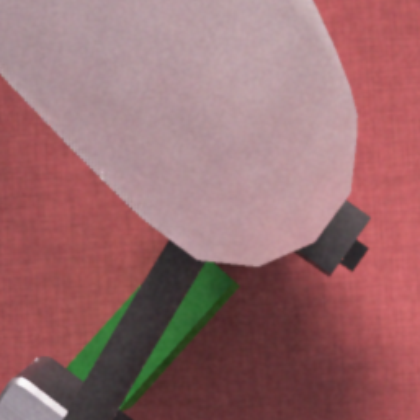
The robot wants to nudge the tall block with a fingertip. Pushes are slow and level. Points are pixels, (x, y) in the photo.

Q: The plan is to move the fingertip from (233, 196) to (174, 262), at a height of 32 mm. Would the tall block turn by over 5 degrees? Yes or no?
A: Yes
